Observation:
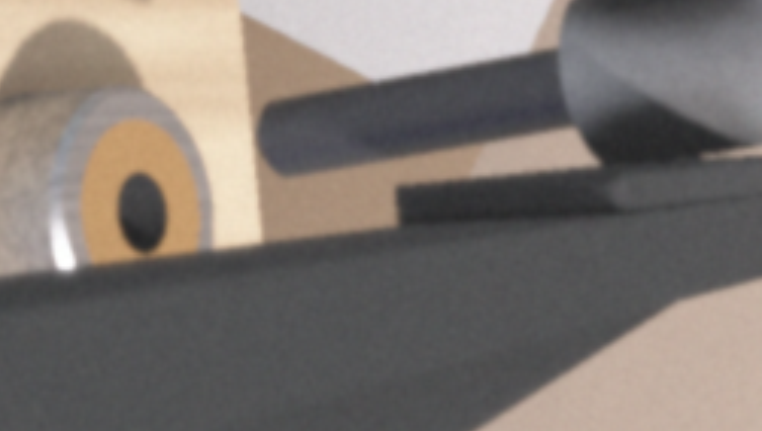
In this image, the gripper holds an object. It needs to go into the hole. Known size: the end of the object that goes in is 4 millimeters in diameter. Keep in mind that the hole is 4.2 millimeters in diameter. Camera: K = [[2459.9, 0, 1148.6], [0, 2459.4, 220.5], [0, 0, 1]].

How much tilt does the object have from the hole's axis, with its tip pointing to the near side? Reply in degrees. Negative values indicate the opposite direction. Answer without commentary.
0
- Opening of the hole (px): (142, 213)
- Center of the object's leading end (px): (272, 140)
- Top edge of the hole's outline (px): (138, 171)
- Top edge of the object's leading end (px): (267, 112)
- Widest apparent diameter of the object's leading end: 57 px
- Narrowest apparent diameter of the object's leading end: 32 px
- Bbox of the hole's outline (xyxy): [115, 171, 167, 254]
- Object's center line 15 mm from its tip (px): (546, 90)
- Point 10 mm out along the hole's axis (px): (320, 200)
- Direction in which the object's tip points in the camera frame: [-0.96, 0.15, 0.23]
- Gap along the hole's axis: 7.7 mm
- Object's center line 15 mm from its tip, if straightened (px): (550, 118)
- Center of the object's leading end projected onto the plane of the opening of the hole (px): (135, 151)
